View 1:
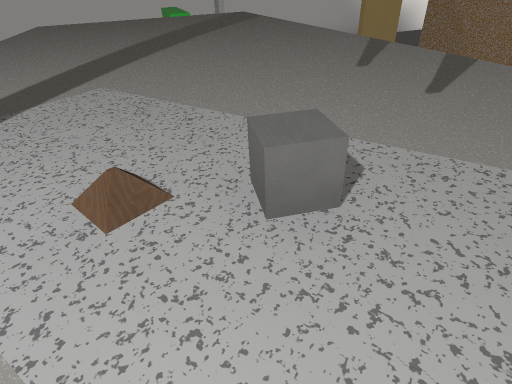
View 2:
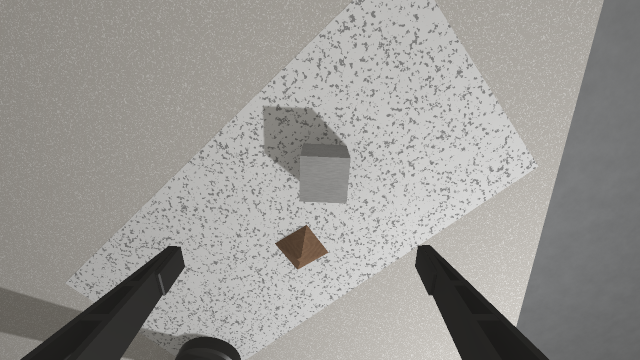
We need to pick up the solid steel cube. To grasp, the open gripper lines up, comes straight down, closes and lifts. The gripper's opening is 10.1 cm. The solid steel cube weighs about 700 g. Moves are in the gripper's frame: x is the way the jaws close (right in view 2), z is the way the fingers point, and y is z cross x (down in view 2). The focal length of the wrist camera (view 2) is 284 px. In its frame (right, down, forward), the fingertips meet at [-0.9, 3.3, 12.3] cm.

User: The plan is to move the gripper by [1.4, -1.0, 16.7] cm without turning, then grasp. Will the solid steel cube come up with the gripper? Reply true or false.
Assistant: false

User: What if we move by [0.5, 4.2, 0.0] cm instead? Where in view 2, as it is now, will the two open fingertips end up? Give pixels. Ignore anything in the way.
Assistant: [210, 327] and [416, 327]

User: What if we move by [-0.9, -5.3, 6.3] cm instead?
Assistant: [200, 111] and [377, 110]

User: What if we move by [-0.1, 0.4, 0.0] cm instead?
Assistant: [183, 263] and [413, 263]

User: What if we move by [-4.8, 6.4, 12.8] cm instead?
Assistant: [206, 228] and [313, 228]
